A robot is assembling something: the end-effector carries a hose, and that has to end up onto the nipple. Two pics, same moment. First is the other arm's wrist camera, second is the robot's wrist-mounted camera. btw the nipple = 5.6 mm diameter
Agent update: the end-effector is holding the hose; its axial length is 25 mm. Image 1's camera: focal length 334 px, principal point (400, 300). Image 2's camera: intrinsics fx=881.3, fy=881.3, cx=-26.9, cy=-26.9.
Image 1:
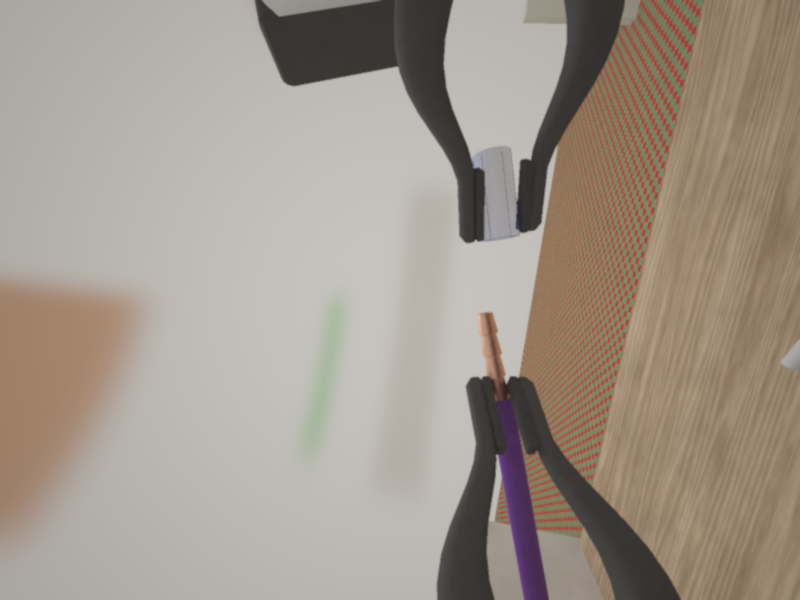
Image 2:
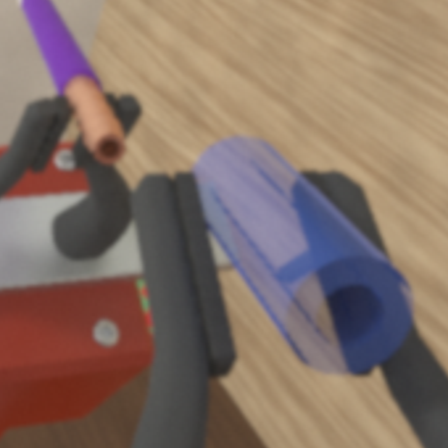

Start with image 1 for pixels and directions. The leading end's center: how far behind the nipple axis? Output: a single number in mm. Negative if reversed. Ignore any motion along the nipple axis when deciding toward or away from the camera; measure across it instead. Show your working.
Image 1: leading end at (500, 238), nipple at (484, 313)
Image 2: leading end at (236, 181), nipple at (110, 148)
Let g be the gap along the axis, d the offset away from image 1's camera, and s the offset to the right in image 1
s ≈ 8.2 mm
In image 1 it looks 21.3 mm out along the axis: 0.99 g + 0.1 d = 21.3
In image 2 it looks 10.8 mm across the axis (right is positive): 0.71 d + 0.7 s = 10.8
Solving: g = 20.8 mm, d = 7.1 mm
So: 7.1
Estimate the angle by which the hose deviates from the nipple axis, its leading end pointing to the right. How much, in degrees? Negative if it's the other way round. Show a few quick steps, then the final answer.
Leading end at (500, 238)
20 mm back along its center line: (493, 171)
If it were straight, that would be at (489, 172)
The difference has a component of 4.4 px to the right
At about 3.55 px/mm, that's 4.4 / 3.55 = 1.2 mm
Its tail end leans asin(1.2 / 20) = 3° that way, so its leading end points to the left
So: -3
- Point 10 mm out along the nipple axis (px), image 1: (478, 278)
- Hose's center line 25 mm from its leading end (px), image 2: (349, 316)
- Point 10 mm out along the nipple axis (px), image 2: (125, 179)
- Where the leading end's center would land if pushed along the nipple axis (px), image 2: (185, 118)
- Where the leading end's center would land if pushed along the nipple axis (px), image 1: (513, 306)
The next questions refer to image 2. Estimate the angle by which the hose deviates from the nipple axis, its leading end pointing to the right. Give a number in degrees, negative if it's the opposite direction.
-3
